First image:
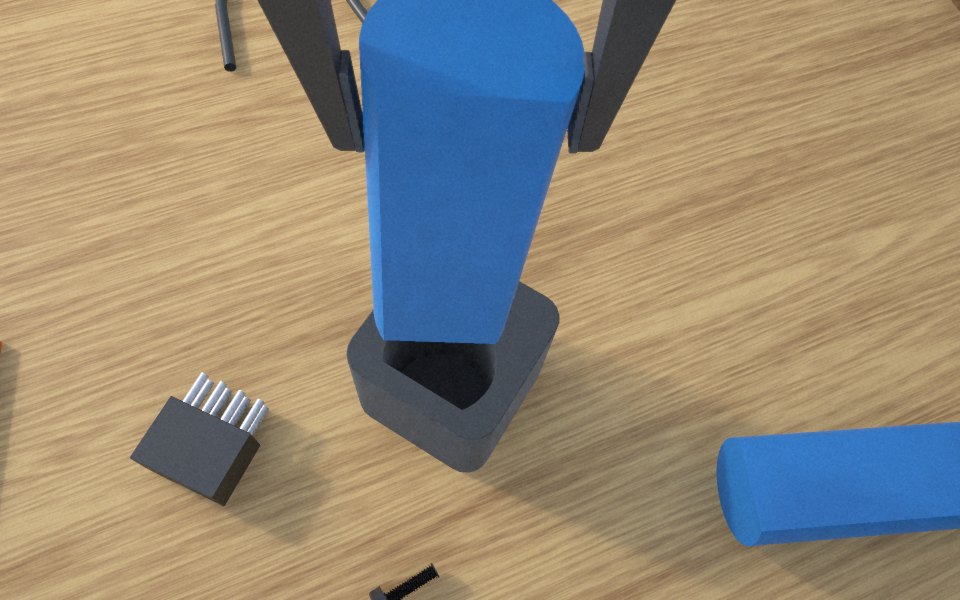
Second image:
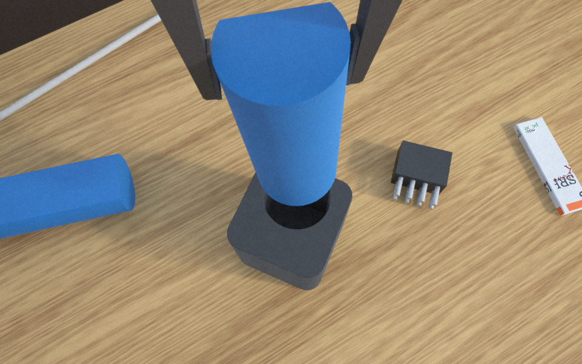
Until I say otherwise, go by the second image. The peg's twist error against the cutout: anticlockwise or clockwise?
The twist error is anticlockwise.

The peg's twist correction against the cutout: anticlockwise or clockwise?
The twist correction is clockwise.

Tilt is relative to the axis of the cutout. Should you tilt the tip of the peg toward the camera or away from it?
toward

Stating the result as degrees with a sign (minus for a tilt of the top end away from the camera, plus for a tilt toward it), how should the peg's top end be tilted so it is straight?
-2.5°

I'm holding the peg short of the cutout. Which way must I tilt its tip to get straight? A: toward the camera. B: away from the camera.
A

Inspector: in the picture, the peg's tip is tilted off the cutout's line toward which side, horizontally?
Right

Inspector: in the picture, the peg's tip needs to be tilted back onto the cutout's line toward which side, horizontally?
Left

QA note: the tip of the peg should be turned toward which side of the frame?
Left
